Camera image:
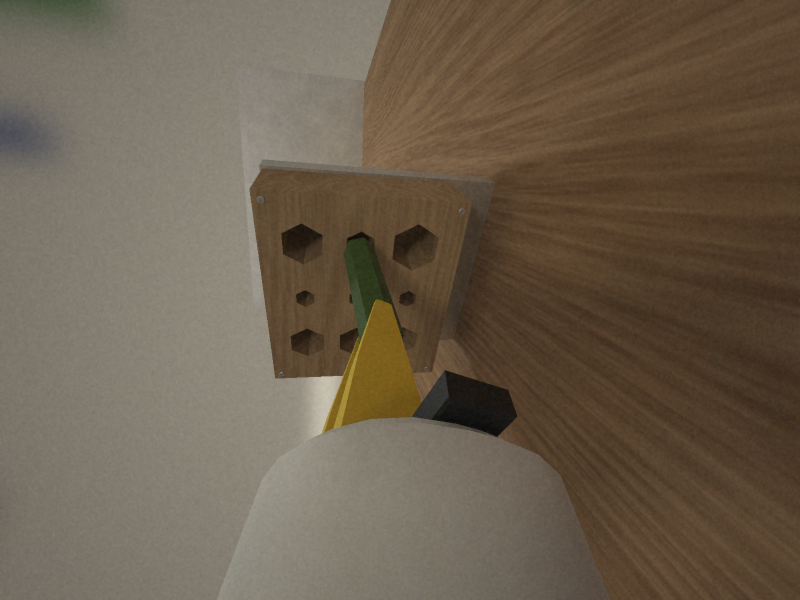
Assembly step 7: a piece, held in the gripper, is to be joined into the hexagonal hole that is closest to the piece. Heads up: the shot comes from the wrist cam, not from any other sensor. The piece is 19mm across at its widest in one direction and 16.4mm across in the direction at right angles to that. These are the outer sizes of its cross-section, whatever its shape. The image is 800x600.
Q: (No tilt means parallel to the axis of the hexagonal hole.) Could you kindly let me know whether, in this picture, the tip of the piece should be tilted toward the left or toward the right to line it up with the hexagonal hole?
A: The tip should be tilted toward the right.

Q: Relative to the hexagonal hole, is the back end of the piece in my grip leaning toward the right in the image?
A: Yes

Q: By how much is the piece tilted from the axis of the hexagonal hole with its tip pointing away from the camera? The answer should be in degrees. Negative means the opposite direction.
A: -0.8

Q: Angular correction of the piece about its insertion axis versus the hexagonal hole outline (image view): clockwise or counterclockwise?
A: counterclockwise

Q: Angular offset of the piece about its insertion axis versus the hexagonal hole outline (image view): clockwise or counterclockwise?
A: clockwise

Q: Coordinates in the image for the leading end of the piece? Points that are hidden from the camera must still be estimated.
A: (358, 250)

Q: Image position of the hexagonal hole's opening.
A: (360, 246)

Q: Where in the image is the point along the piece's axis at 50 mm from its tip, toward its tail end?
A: (370, 295)

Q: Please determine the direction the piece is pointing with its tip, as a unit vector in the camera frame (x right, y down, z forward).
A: [-0.22, -0.58, 0.79]

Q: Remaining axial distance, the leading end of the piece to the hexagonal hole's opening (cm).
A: 0.53 cm

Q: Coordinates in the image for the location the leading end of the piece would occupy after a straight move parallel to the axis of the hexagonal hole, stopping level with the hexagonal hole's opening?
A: (358, 246)

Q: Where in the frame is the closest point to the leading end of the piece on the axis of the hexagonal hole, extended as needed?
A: (361, 250)
